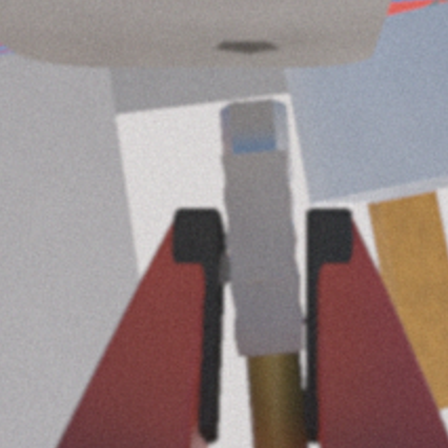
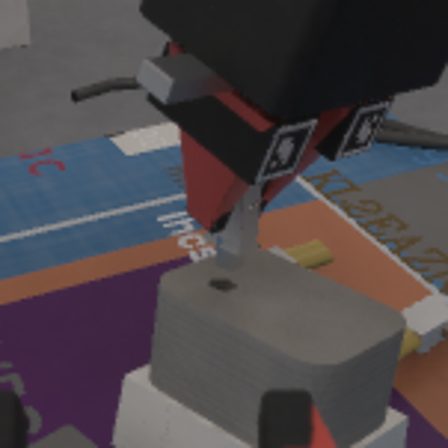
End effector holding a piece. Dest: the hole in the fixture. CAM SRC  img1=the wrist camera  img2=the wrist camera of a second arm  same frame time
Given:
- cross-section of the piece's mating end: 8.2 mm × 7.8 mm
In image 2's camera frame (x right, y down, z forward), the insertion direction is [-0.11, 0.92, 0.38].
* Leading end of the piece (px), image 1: [252, 104]
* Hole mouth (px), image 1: [246, 47]
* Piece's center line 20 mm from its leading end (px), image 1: [266, 276]
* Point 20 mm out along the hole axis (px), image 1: [244, 214]
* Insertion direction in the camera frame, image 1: [0.00, -0.98, 0.20]
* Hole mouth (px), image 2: [222, 284]
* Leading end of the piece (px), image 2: [228, 263]
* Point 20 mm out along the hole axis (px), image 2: [231, 217]
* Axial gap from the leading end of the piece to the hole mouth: 7.2 mm
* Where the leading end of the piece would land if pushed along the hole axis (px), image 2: [225, 287]
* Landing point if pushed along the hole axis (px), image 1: [252, 44]
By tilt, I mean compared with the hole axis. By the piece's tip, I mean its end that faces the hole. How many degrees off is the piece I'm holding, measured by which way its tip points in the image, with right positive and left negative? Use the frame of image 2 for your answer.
3°
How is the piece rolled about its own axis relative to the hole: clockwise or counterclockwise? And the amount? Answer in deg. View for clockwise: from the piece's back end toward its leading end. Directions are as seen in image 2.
0°
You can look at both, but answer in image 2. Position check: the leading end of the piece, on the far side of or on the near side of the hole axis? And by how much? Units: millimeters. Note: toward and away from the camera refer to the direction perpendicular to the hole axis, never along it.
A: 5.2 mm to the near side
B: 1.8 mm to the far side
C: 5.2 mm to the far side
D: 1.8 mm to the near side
D
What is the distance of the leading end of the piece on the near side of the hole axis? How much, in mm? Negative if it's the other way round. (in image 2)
1.8
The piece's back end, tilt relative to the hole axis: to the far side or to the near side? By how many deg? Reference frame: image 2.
Near side, 4°
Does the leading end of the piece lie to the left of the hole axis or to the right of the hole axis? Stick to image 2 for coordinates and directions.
Right
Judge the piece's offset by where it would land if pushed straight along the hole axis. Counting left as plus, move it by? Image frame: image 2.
1.0 mm
